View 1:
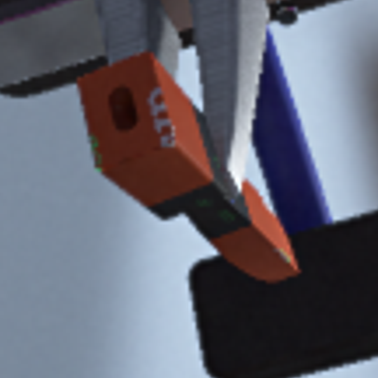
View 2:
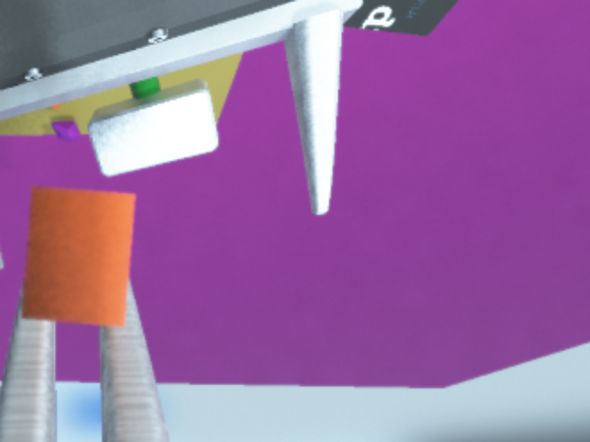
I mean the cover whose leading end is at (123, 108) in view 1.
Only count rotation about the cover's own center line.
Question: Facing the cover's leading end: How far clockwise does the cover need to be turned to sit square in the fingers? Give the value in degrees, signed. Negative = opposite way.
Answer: 6
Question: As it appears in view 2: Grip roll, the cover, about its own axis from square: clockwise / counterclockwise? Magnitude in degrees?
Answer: 6° clockwise
